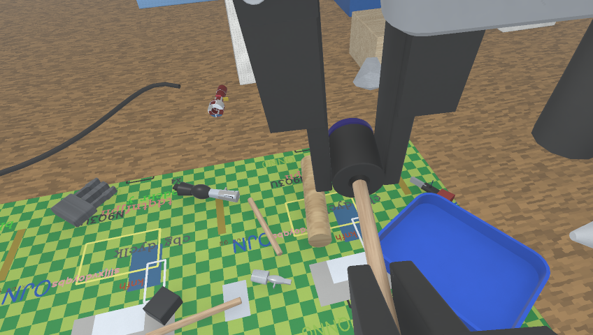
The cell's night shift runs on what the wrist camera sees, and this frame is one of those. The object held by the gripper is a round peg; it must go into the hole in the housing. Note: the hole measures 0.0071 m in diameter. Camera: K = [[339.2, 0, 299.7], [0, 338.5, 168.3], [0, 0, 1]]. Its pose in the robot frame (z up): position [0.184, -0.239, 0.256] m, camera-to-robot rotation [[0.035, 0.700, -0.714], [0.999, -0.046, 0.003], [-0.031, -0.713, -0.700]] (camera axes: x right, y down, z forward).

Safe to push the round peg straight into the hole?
Yes. It's lined up and straight, so push it straight in.

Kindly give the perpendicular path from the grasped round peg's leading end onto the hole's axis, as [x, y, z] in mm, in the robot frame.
[0.0, -0.1, 0.5]

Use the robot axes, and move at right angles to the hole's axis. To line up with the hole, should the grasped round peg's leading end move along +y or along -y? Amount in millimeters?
-y, 0.1 mm

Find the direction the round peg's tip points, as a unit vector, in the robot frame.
[-1.00, 0.00, 0.04]
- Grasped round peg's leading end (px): (359, 183)
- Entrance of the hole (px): (358, 182)
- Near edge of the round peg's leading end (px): (358, 179)
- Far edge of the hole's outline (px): (360, 187)
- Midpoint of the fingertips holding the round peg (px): (383, 299)
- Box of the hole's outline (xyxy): [349, 175, 368, 188]
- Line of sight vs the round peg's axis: 50 degrees
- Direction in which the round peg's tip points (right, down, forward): [-0.04, -0.73, 0.68]
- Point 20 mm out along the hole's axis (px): (368, 227)

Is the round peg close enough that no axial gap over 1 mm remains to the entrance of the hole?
Yes
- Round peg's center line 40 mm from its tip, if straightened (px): (380, 285)
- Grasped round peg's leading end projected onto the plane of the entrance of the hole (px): (359, 182)
